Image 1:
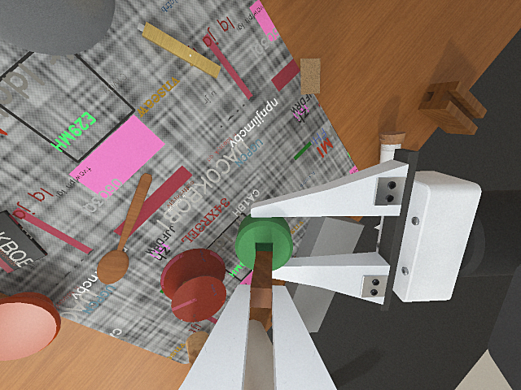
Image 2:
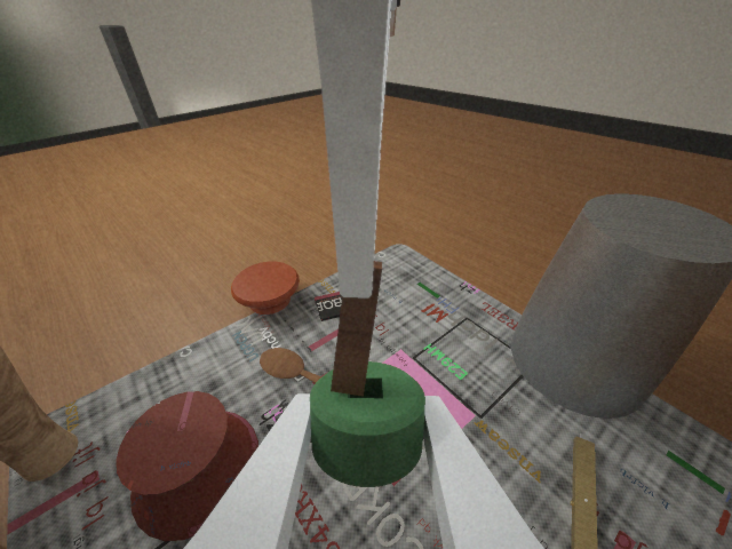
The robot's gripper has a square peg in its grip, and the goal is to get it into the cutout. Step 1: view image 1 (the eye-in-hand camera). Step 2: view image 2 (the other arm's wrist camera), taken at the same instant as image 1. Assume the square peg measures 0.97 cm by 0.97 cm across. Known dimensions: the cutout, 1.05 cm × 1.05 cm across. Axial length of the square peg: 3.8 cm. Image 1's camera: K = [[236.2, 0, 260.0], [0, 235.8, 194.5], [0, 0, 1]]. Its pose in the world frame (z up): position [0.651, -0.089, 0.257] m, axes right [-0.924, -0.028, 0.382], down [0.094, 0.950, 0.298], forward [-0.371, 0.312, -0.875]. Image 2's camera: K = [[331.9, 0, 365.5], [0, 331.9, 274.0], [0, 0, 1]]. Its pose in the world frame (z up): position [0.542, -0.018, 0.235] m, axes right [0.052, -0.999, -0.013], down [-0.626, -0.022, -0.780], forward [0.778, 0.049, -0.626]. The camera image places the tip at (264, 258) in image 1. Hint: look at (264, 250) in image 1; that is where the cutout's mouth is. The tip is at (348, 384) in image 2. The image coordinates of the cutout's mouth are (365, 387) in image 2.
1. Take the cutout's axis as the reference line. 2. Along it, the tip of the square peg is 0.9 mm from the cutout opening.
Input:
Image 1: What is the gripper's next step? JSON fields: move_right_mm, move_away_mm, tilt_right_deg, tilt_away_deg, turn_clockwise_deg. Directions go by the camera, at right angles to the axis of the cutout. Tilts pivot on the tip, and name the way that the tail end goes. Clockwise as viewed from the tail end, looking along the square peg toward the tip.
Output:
{"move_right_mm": -0.1, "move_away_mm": -5.3, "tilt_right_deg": 2, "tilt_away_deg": 7, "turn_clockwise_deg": -2}
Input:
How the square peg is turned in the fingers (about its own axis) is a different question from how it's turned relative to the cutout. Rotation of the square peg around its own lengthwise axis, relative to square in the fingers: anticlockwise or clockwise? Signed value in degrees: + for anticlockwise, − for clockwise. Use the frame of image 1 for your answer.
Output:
0
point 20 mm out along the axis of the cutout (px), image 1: (263, 270)
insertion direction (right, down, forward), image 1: [0.02, -0.31, 0.95]
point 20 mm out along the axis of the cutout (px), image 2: (366, 327)
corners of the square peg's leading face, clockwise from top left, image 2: (334, 374), (364, 378), (363, 396), (330, 391)
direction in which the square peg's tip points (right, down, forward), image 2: [-0.13, 0.96, 0.23]
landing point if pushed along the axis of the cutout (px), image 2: (348, 387)
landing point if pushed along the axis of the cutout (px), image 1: (264, 257)
